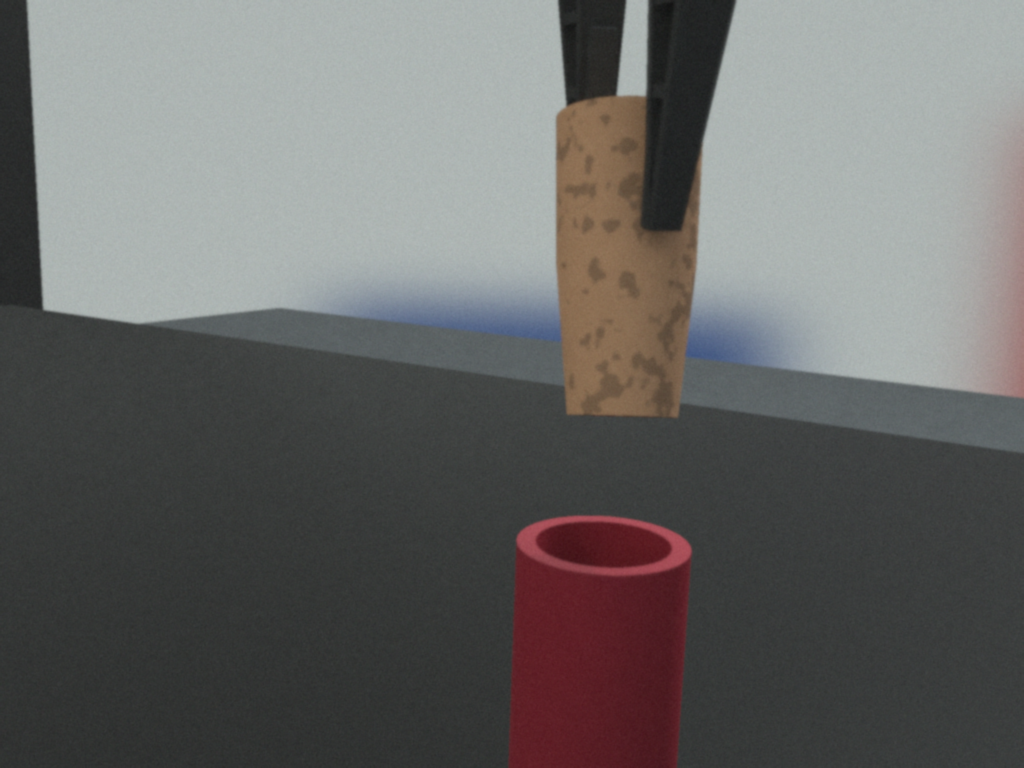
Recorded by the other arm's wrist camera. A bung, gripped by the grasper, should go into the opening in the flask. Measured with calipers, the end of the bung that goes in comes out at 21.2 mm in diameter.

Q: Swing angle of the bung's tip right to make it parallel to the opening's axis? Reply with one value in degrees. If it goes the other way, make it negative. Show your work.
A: Tip at (621, 416)
30 mm back along its center line: (627, 219)
If it were straight, that would be at (632, 215)
The difference has a component of 5.5 px left
At about 6.75 px/mm, that's 5.5 / 6.75 = 0.8 mm
Its back end leans asin(0.8 / 30) = 2° that way, so its tip points right
Final answer: -2
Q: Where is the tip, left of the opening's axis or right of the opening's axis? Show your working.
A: Tip at (621, 416), opening at (603, 543)
Gap along the axis ≈ 21.4 mm
Pushed straight in, it lands at (614, 550)
Its miss has a component of 11.6 px right
Scale that way ≈ 6.42 px/mm
Offset = 11.6 / 6.42 = 1.8 mm
Final answer: Right
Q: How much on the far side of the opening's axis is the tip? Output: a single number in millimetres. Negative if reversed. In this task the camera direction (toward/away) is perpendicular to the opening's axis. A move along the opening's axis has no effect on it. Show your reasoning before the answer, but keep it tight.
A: Tip at (621, 416), opening at (603, 543)
Gap along the axis ≈ 21.4 mm
Pushed straight in, it lands at (614, 550)
Its miss has a component of 6.7 px toward the camera
Scale that way ≈ 2.16 px/mm
Offset = 6.7 / 2.16 = 3.1 mm
Final answer: -3.1
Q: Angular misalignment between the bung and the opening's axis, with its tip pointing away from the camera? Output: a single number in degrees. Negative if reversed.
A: -13
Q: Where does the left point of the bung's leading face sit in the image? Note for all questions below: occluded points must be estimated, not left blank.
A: (566, 414)
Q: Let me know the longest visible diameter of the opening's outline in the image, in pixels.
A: 137
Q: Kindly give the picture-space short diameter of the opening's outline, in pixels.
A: 46
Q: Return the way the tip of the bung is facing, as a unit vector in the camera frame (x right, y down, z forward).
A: [-0.03, 1.00, -0.04]
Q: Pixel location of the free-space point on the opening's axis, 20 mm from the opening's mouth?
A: (609, 419)
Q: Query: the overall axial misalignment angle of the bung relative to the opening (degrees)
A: 13
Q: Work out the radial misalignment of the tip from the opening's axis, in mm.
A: 3.6
